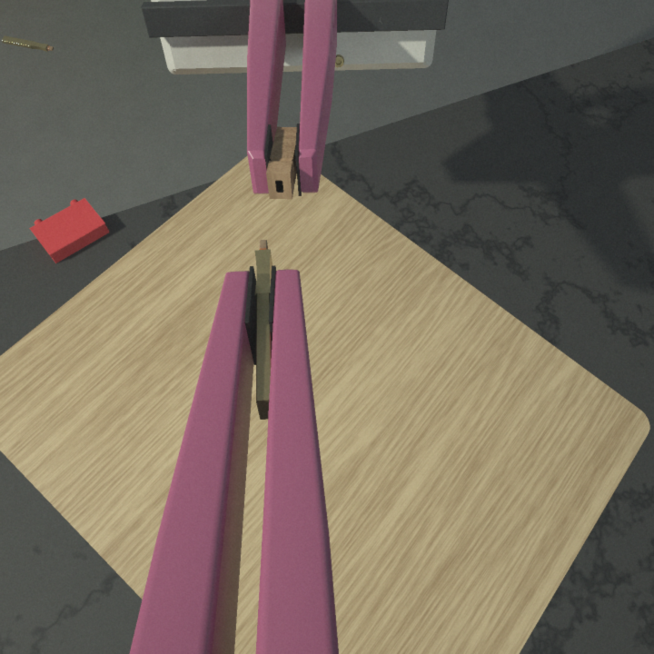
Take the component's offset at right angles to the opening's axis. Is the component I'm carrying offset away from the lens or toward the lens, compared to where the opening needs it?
It's offset toward the lens.

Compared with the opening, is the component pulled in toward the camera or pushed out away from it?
Pulled in

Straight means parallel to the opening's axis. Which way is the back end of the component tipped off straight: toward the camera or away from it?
The back end is tipped toward the camera.

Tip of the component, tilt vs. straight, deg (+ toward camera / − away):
-3°

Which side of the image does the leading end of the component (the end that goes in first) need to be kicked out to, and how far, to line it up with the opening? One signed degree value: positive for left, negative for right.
-8°
